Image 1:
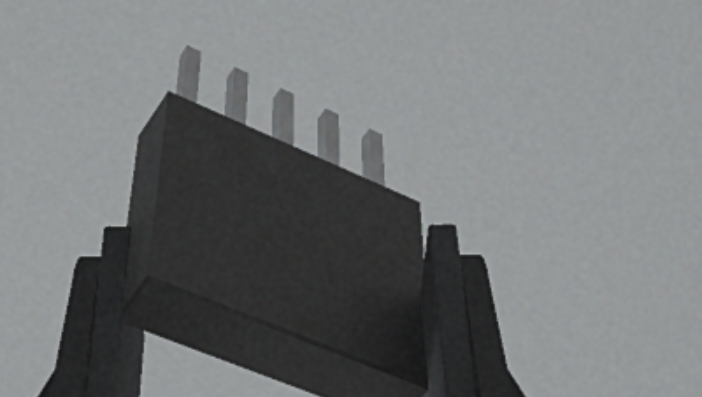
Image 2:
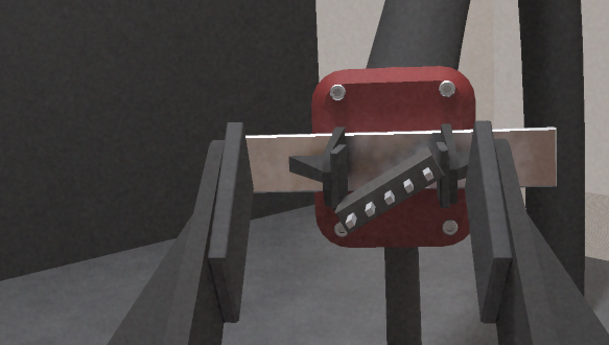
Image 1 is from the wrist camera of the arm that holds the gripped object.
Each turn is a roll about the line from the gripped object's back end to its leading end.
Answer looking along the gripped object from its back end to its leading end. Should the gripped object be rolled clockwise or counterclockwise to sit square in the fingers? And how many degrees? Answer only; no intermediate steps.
counterclockwise, 30°
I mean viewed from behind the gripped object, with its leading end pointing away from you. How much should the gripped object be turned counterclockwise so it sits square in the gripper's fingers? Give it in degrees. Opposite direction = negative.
+30
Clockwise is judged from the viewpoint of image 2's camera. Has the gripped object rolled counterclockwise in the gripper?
yes
